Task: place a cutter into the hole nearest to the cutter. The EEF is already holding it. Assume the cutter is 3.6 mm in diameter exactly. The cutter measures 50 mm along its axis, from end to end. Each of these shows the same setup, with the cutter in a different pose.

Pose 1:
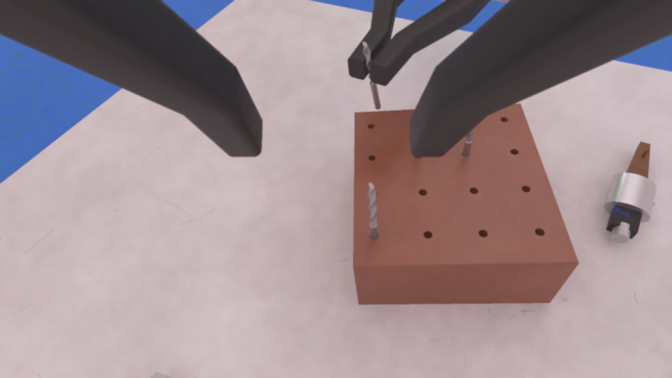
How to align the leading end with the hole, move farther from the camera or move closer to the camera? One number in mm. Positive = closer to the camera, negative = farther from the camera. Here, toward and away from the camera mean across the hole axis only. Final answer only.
+6.5
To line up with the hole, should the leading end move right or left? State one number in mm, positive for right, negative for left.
-4.4
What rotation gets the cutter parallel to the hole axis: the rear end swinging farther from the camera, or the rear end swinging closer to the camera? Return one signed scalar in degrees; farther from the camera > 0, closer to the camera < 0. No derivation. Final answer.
+13
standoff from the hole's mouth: 8.3 mm

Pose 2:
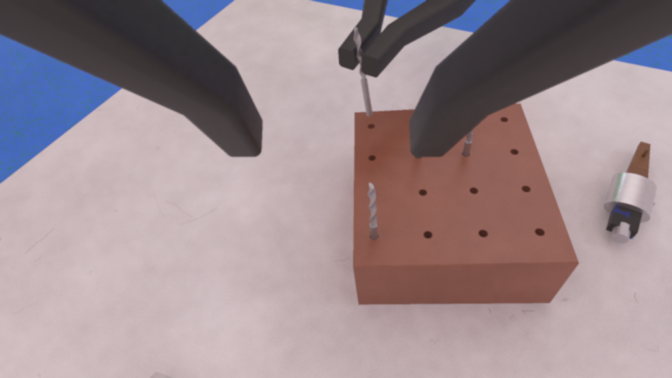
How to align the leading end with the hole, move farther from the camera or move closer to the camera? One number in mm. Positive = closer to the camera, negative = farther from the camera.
-0.9
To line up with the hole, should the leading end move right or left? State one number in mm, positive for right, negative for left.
+0.6
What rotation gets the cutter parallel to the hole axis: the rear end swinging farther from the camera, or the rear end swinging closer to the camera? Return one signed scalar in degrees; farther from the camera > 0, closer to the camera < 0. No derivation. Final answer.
-7
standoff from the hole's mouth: 9.4 mm

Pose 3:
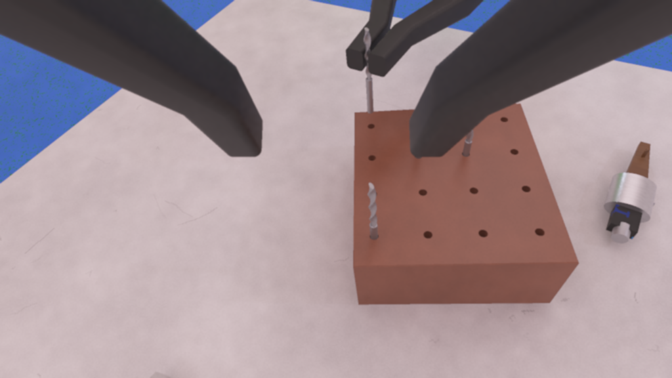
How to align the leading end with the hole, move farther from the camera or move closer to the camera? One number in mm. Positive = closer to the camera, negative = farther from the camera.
0.0
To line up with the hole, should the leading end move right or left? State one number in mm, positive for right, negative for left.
0.0
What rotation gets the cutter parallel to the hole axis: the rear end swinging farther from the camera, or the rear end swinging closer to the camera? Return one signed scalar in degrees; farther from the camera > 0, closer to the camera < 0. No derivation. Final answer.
0
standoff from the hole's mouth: 11.1 mm

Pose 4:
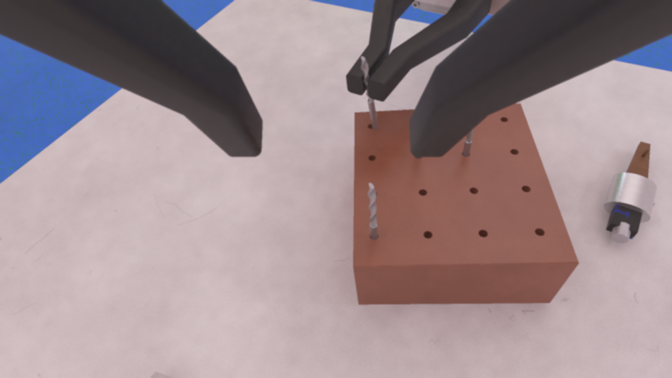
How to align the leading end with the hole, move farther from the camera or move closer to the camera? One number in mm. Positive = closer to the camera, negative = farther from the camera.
-2.5
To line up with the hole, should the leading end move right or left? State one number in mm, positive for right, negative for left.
-2.5
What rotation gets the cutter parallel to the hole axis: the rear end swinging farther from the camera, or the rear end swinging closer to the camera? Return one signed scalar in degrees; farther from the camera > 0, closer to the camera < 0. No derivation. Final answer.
+5
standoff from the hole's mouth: 0.9 mm

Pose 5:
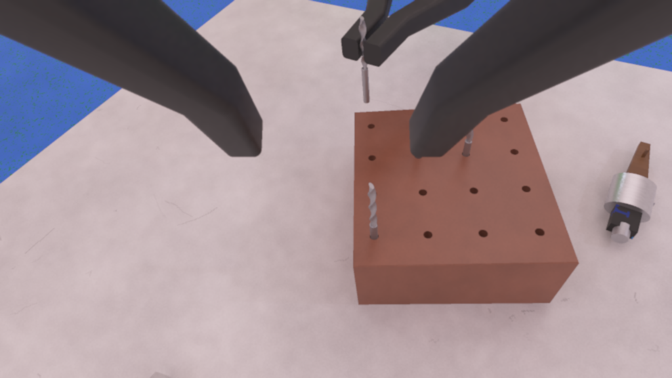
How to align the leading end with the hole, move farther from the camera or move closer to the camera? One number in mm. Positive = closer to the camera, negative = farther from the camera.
+2.8
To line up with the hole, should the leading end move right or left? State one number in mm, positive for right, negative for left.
+1.9
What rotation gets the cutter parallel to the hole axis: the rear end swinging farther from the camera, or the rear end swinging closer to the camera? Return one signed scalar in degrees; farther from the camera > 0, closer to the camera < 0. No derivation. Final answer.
+1
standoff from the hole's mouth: 16.0 mm

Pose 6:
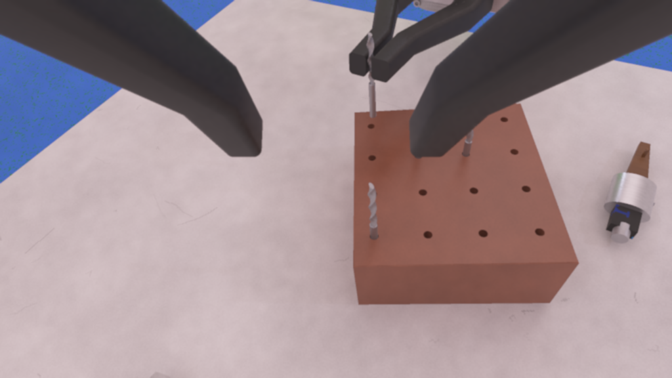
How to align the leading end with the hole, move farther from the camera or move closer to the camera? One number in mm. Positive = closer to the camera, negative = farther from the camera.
-2.9
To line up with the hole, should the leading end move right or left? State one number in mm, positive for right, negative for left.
-1.3
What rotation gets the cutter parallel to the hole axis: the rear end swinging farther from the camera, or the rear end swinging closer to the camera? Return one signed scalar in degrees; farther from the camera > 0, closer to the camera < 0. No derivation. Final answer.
0
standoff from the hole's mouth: 10.2 mm

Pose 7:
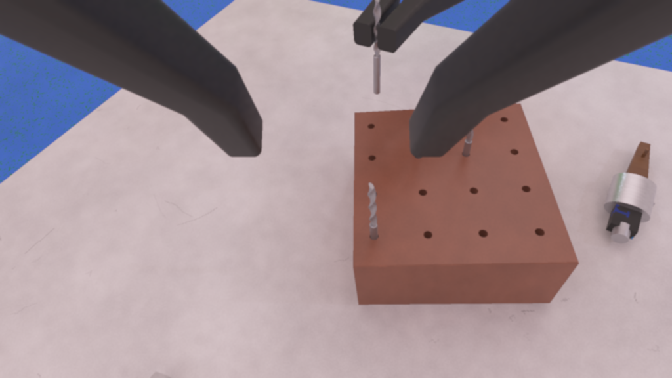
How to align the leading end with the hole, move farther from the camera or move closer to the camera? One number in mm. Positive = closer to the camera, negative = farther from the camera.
-2.2
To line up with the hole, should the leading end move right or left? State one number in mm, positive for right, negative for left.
-3.8
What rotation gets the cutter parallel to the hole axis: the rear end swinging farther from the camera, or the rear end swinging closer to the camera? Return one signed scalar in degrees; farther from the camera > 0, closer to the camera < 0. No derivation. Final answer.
0
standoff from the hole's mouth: 25.9 mm

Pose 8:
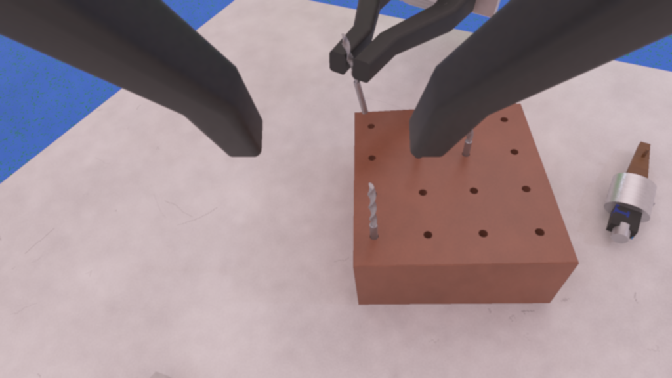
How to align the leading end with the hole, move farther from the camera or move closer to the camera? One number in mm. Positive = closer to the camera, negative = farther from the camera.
+1.7
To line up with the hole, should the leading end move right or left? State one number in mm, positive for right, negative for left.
+3.0
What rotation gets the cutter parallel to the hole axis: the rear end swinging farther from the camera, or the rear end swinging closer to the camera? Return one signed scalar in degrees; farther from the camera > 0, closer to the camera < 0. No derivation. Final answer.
+1
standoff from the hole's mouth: 9.1 mm
